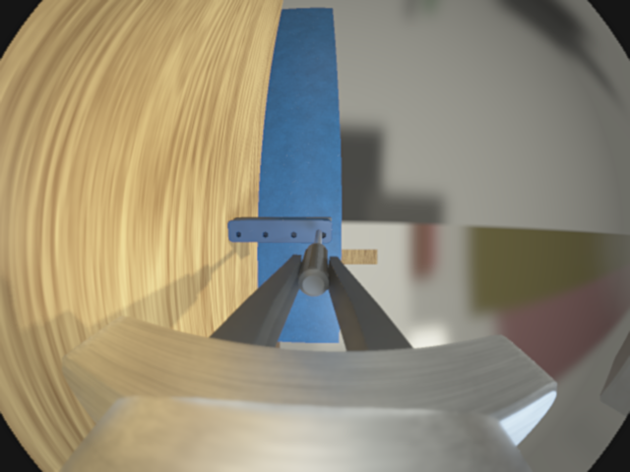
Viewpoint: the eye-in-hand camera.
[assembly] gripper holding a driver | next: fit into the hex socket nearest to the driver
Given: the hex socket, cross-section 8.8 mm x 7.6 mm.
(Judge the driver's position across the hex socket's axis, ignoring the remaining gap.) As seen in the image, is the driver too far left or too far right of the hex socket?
Too far left
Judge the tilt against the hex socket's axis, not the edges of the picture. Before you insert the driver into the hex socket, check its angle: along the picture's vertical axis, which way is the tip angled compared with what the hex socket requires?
Up
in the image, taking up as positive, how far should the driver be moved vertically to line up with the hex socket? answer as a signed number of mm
-6.3 mm
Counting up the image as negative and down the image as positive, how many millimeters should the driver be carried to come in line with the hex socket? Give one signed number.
+6.3 mm
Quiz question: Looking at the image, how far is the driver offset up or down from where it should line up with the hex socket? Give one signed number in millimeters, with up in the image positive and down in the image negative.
+6.3 mm
